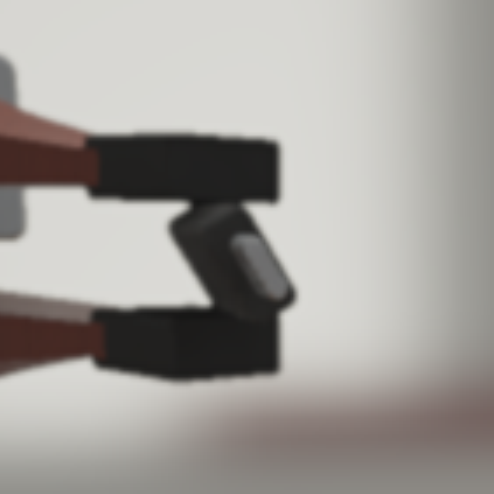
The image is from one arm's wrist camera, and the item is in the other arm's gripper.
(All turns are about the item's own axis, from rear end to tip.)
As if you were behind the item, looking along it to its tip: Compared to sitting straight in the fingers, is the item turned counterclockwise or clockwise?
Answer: clockwise
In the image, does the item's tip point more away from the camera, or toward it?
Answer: toward
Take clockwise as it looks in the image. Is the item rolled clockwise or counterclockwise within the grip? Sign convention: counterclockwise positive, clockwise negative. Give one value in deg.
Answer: 32
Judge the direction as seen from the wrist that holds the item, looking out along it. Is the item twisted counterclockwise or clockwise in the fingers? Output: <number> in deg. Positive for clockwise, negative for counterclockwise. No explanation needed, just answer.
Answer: 32
